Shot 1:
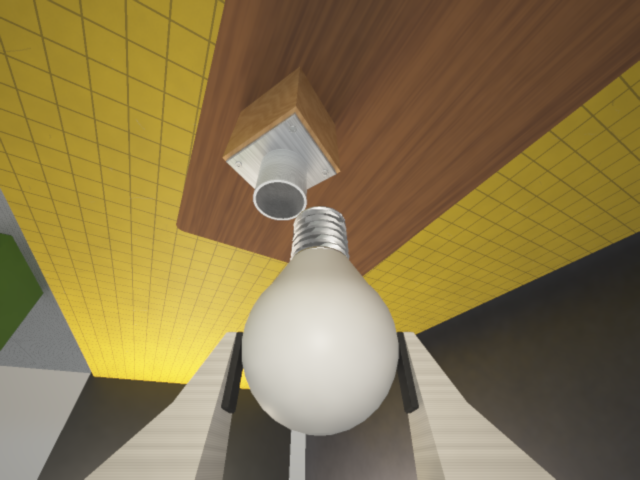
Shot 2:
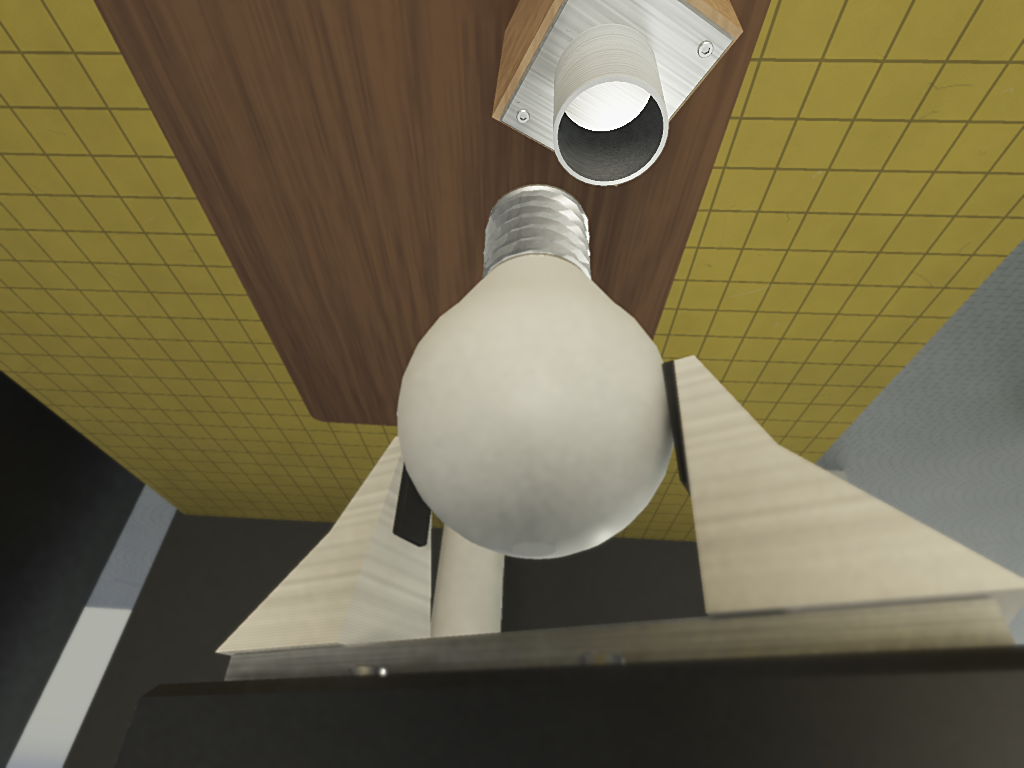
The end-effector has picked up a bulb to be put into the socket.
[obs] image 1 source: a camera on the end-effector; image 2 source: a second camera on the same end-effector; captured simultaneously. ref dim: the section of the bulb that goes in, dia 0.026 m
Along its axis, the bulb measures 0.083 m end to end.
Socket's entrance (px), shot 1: (280, 201)
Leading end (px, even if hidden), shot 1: (319, 224)
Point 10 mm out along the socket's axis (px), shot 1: (278, 214)
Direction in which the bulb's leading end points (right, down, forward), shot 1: [0.00, -0.75, 0.66]
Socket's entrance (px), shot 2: (609, 135)
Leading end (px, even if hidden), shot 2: (537, 225)
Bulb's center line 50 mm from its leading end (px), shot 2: (535, 385)
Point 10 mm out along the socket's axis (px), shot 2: (611, 157)
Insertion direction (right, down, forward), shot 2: [0.06, -0.81, 0.59]
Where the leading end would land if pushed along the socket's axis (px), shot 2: (539, 178)
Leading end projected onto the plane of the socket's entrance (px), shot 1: (319, 197)
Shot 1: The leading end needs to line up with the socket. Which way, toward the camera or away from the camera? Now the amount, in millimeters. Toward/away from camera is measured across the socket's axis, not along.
Away, 5.0 mm
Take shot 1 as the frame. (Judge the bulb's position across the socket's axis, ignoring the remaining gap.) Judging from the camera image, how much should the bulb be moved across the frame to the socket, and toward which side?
21.3 mm toward the left
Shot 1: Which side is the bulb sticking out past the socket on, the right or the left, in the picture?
right
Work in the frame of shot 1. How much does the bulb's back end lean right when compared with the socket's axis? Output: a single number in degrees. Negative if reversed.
-1
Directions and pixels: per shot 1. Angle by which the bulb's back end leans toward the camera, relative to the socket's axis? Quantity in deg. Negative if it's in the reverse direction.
1
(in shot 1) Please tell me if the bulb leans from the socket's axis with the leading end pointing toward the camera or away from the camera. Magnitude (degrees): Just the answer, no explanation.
Away, 1°
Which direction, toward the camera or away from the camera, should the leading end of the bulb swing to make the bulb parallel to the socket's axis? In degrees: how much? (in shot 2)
Away, 1°
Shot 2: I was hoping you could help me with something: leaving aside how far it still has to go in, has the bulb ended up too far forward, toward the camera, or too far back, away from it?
back
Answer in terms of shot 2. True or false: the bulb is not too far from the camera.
False
